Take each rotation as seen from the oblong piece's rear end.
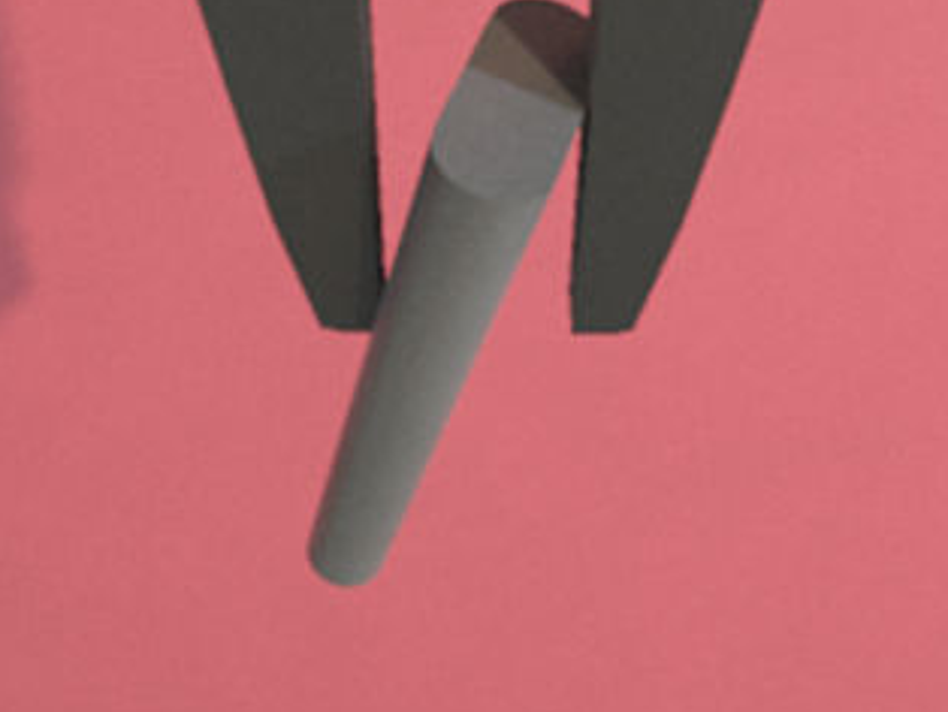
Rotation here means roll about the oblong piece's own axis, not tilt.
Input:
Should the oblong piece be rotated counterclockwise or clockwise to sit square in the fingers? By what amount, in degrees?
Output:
18° counterclockwise
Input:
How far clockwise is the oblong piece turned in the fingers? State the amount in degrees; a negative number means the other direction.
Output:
18
